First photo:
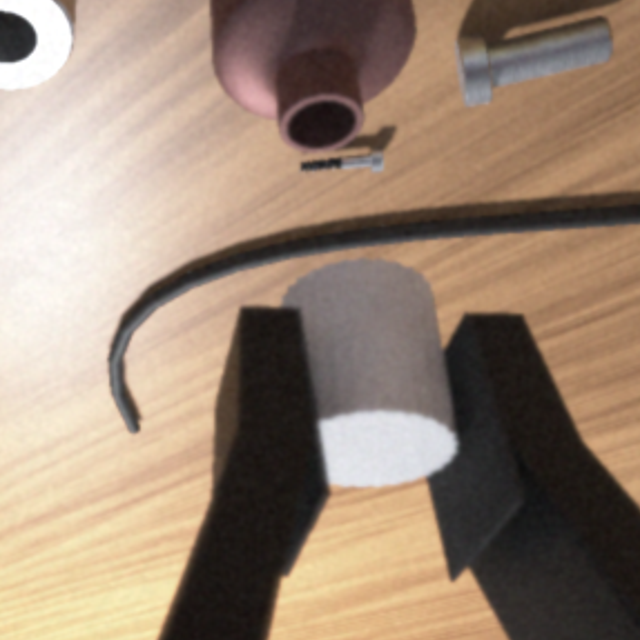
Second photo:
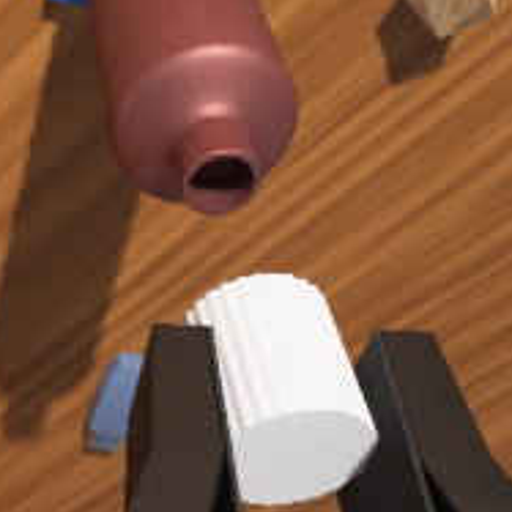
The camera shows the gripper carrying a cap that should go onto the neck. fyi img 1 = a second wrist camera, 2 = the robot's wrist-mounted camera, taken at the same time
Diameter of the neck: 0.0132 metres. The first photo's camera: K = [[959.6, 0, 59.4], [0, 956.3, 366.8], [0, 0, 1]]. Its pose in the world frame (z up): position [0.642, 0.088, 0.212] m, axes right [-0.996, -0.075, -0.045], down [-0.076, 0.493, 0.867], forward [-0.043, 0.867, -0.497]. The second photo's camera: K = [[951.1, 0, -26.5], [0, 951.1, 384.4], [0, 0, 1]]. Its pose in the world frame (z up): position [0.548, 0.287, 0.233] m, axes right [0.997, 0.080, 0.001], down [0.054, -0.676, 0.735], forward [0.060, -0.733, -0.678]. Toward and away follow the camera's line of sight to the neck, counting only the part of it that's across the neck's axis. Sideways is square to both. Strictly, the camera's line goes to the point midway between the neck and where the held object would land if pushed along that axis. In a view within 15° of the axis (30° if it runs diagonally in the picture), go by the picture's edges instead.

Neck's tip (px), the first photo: (321, 125)
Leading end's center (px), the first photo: (355, 304)
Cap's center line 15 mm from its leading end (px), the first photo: (364, 396)
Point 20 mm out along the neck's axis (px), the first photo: (333, 225)
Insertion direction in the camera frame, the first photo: [0.05, -0.87, 0.50]
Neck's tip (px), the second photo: (221, 184)
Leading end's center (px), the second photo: (252, 326)
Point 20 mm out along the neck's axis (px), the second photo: (244, 262)
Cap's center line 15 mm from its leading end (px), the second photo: (277, 409)
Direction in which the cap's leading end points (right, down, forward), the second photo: [-0.04, -0.76, 0.64]
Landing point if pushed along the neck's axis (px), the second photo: (211, 184)
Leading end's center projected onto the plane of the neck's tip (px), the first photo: (331, 125)
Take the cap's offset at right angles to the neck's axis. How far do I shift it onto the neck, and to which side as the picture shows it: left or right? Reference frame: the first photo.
2 mm to the left
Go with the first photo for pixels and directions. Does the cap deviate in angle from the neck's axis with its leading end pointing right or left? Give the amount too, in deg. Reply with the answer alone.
1° right
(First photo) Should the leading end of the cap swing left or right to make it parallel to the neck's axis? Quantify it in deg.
1° left
